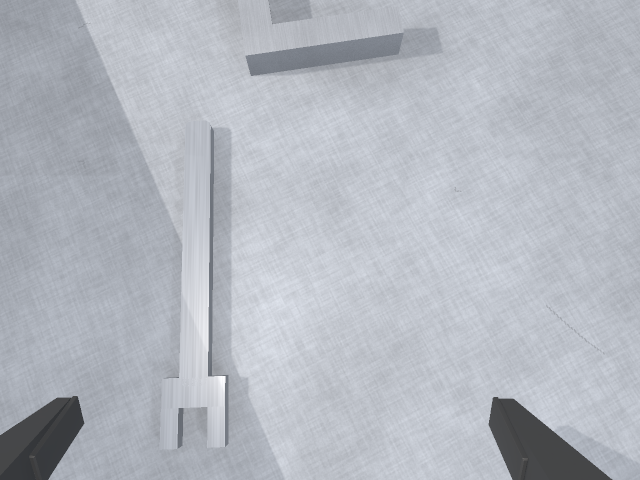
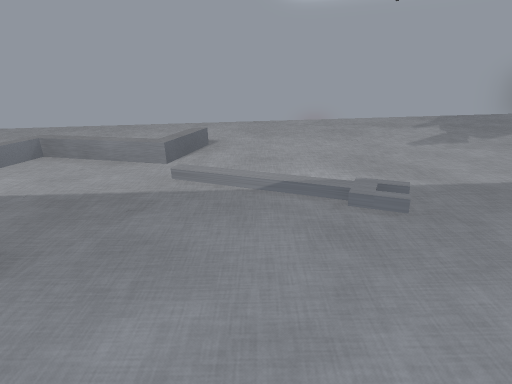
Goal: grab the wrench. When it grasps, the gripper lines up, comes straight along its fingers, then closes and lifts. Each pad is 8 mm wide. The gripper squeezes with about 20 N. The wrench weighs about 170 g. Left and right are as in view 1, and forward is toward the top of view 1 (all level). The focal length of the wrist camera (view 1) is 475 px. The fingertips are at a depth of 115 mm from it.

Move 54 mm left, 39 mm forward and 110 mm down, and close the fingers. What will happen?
The fingers miss it, and close on air.

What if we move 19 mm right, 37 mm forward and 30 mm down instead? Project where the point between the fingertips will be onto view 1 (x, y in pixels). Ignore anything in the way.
(352, 275)

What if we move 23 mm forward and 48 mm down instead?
(297, 324)

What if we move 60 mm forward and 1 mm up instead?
(288, 175)

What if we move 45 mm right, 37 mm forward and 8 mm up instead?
(472, 253)

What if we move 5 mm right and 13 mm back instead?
(305, 466)

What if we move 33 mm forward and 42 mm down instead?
(296, 293)

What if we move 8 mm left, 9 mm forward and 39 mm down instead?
(269, 366)

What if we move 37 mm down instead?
(294, 396)
